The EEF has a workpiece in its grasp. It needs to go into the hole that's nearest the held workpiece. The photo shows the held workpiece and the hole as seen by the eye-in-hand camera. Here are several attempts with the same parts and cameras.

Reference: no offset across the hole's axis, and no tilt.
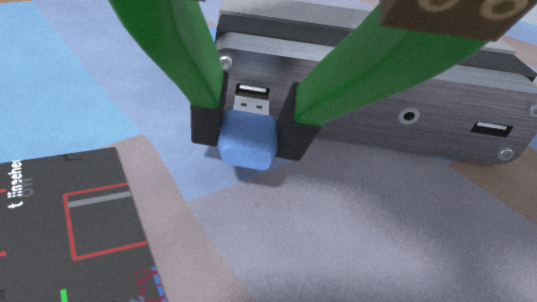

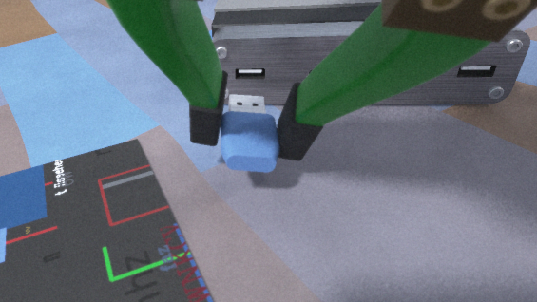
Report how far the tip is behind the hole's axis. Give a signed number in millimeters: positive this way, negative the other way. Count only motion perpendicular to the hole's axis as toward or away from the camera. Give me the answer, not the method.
-4

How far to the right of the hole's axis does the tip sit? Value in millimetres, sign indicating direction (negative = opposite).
0

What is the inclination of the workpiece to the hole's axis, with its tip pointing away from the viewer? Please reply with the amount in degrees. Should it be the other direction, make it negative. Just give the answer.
-5

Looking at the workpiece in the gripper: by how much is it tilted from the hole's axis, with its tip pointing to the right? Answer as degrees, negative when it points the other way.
-6

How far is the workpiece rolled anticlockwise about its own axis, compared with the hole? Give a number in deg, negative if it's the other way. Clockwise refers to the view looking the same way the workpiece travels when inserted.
-8

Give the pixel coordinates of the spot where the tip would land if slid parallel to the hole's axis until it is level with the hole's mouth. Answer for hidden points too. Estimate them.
(249, 64)

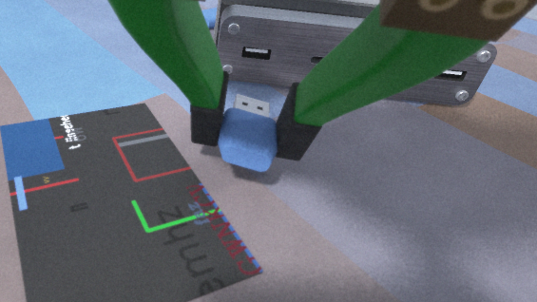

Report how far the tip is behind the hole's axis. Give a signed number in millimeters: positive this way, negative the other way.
1

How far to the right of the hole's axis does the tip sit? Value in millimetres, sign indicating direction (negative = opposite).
-4

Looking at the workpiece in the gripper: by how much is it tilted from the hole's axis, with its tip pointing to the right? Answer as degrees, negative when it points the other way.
5

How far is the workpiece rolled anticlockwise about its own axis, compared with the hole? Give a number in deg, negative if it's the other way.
-8

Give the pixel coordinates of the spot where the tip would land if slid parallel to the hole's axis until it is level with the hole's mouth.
(246, 56)

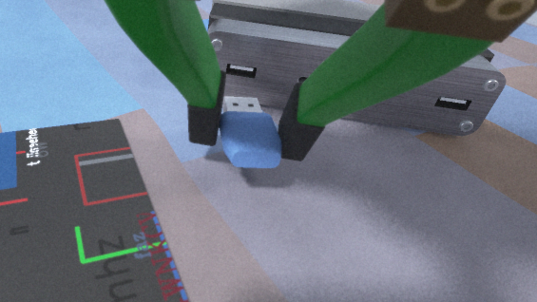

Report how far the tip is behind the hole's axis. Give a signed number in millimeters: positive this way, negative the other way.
-2

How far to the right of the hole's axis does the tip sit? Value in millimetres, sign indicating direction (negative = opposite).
1

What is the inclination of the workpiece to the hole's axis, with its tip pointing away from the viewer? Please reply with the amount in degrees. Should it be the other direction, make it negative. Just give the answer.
0

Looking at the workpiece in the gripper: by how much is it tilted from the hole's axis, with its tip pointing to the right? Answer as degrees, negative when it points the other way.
-12

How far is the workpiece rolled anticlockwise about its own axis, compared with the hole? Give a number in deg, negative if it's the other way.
0

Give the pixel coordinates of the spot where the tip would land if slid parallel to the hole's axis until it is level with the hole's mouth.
(244, 67)

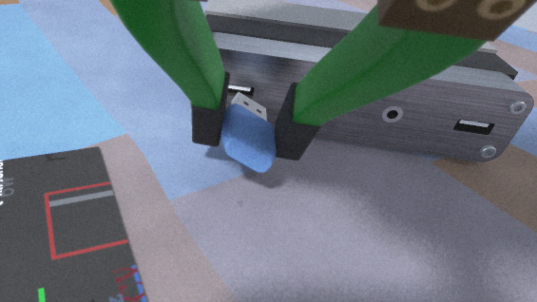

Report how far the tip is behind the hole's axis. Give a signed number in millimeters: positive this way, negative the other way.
1

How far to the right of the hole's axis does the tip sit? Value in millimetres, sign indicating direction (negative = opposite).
5

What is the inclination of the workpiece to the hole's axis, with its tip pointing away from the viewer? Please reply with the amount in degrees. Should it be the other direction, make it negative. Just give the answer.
2

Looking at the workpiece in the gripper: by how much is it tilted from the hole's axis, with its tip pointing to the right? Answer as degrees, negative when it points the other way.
-2

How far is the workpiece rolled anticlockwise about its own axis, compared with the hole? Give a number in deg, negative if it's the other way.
-25

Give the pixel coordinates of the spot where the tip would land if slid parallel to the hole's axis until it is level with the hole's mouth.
(249, 94)

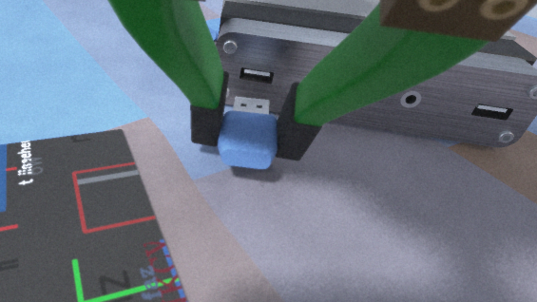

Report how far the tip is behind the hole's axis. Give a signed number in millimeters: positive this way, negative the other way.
4

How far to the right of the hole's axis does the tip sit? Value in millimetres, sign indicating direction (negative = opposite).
-1

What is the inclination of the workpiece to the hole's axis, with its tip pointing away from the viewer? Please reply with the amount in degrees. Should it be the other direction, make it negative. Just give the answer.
0

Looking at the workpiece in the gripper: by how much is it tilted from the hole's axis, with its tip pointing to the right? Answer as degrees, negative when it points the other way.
0

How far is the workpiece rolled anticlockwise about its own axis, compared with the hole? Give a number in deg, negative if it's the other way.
4

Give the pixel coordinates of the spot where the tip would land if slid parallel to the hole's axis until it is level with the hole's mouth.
(253, 84)

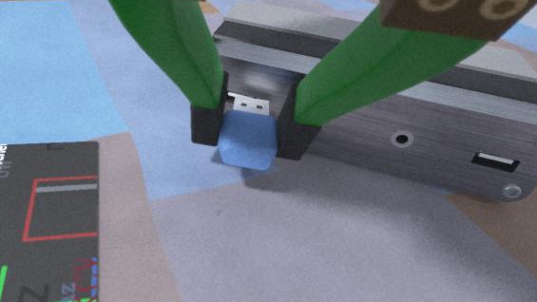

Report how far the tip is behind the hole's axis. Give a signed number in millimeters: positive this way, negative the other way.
-3

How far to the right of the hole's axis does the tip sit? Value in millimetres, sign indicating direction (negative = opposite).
4

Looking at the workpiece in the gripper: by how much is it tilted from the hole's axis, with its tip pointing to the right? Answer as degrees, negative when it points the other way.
-9

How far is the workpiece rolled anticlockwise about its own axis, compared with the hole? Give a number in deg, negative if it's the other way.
0

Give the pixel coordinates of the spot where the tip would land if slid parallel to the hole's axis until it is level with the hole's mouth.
(253, 97)
